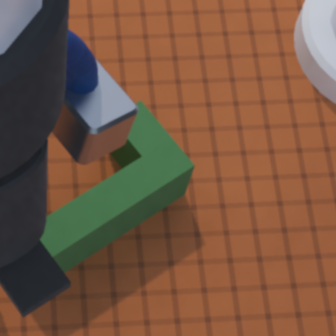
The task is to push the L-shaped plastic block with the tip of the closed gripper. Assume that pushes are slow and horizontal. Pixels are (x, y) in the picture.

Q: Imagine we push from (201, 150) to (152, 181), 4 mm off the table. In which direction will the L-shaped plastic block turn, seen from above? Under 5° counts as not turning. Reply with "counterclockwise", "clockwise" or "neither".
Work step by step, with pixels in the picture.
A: In the picture, it goes mostly left.
The center of mass is at (113, 197). Projected to the push's height, it's at (111, 207).
The push's line passes through the center of mass.
Pushing left, through the center of mass, slides it with almost no turn.
Answer: neither
